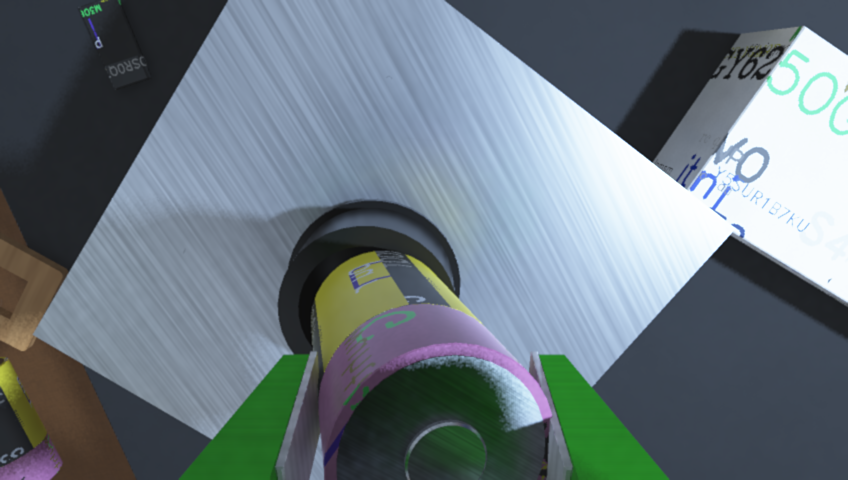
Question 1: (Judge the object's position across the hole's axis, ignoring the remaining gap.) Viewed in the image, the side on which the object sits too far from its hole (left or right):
Right

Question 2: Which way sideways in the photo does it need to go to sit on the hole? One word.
left

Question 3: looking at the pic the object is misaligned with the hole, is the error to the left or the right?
to the right

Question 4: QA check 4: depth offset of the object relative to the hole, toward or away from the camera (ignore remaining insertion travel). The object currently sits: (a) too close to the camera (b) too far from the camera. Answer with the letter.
a

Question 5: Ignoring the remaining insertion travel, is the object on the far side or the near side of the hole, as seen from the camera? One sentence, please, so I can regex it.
It is on the near side.

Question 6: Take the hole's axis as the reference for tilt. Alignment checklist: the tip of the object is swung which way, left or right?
left

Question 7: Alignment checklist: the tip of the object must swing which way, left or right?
right

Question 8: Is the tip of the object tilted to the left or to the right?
The tip is tilted to the left.

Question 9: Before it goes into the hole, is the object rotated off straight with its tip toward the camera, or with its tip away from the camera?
It's rotated with its tip away from the camera.

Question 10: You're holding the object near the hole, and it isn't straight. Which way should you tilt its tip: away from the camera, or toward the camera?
toward
